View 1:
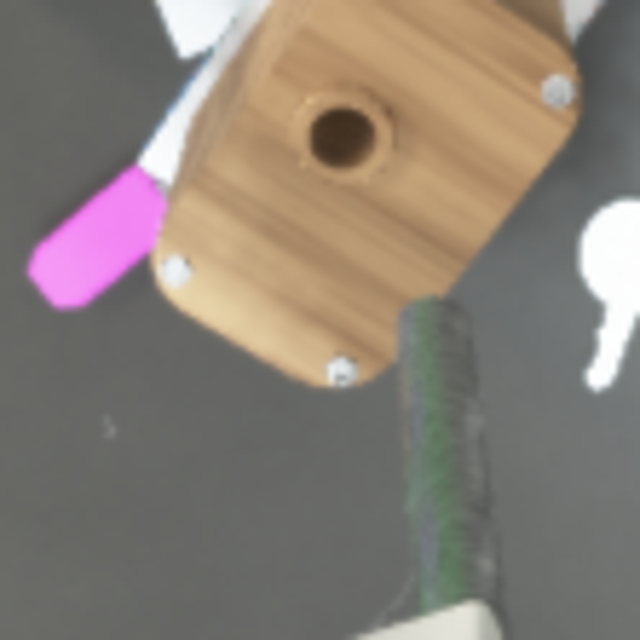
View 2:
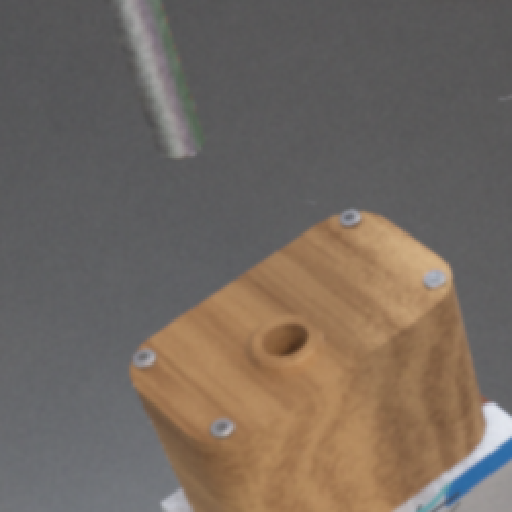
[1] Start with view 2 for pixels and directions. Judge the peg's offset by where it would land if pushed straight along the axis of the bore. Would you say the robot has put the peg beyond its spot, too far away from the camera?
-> Yes

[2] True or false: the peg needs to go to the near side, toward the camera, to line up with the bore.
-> True

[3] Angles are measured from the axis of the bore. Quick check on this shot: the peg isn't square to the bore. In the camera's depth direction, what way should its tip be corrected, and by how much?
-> Away from the camera, 8.7°

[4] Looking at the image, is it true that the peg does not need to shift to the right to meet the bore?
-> No

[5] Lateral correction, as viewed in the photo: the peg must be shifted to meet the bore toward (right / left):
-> Right

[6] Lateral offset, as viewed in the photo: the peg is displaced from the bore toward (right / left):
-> Left
